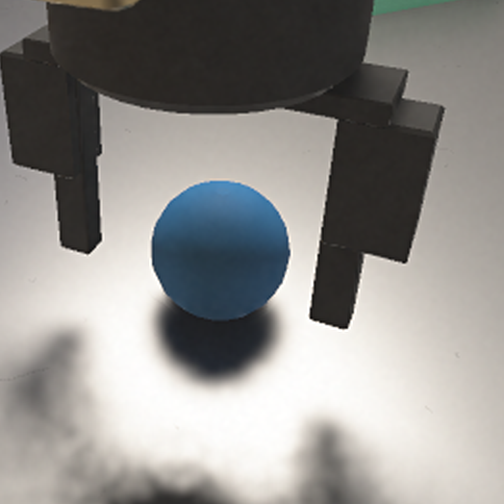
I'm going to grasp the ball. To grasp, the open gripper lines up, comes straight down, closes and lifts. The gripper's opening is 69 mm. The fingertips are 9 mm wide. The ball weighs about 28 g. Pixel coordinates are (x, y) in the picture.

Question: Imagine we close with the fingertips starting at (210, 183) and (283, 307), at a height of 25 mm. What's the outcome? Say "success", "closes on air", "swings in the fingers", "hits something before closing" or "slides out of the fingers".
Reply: success
